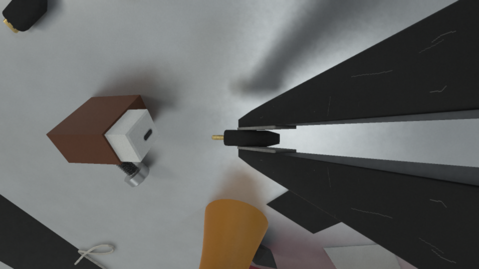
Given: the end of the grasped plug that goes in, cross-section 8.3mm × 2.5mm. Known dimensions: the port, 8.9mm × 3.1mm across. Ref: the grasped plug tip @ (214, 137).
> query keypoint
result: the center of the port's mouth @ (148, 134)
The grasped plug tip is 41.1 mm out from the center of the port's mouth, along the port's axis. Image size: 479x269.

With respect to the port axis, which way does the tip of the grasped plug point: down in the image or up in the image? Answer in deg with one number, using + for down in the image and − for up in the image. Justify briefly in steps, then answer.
Tip at (214, 137)
30 mm back along its center line: (270, 138)
If it were straight, that would be at (270, 137)
The difference has a component of 1.2 px down in the image
At about 2.0 px/mm, that's 1.2 / 2.0 = 0.6 mm
Its rear end leans asin(0.6 / 30) = 1° that way, so its tip points up in the image
Final answer: -1
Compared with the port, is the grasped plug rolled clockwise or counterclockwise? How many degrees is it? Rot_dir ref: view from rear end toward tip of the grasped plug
Clockwise, 39°
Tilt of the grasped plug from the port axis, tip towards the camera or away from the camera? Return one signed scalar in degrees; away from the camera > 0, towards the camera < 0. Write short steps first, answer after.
If it were straight, the grasped plug would be seen about 68° from end-on
It's seen about 70° from end-on
Its rear end leans 70 - 68 = 2° away from the camera, so its tip points towards the camera
Final answer: -2
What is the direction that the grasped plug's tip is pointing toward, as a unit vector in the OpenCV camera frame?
[-0.97, -0.02, 0.24]
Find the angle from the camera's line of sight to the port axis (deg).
54°
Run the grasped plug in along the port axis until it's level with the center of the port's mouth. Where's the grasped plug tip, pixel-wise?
(147, 137)
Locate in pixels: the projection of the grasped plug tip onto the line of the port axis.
(214, 134)
